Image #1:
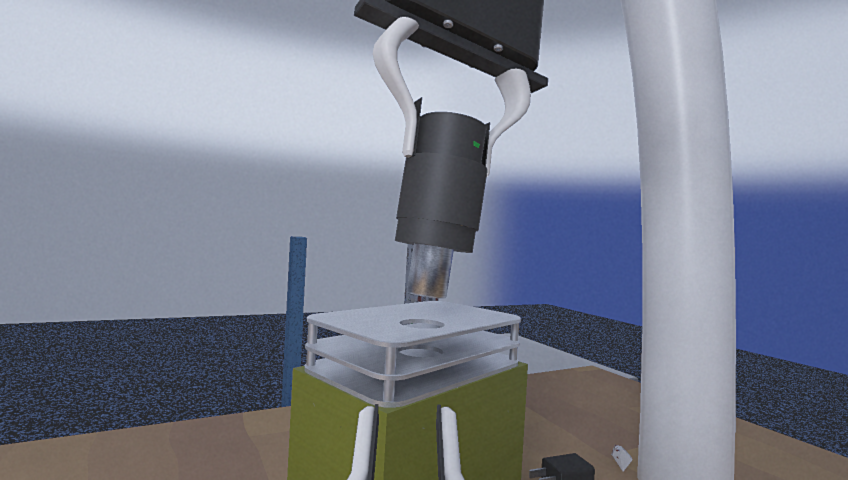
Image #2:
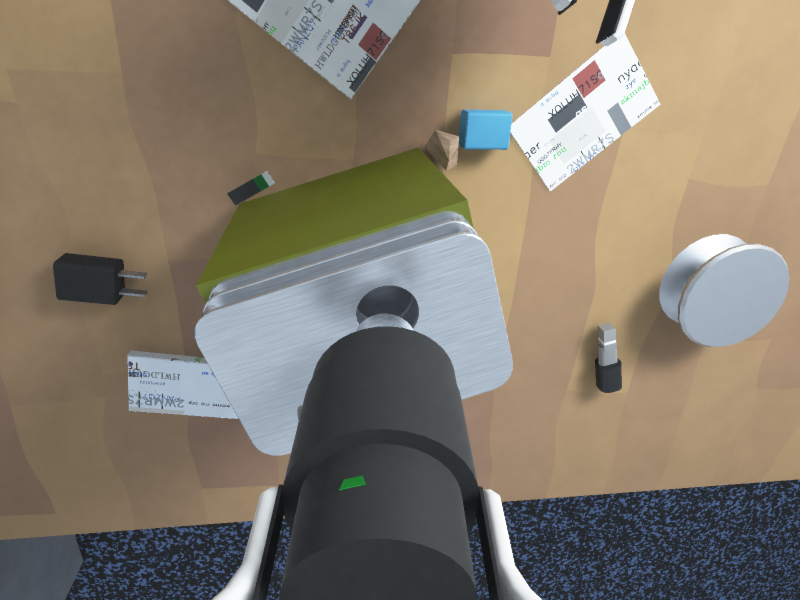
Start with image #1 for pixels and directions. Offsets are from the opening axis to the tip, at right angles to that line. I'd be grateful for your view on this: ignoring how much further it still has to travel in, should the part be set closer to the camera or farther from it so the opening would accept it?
closer

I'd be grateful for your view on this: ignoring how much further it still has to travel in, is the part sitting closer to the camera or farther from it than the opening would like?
farther

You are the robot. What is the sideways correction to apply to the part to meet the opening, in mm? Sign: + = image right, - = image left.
-1.3 mm

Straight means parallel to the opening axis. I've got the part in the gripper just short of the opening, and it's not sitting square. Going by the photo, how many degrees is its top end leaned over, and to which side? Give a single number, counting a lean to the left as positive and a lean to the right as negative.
-6°

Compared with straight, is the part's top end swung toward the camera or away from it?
The top end is swung away from the camera.
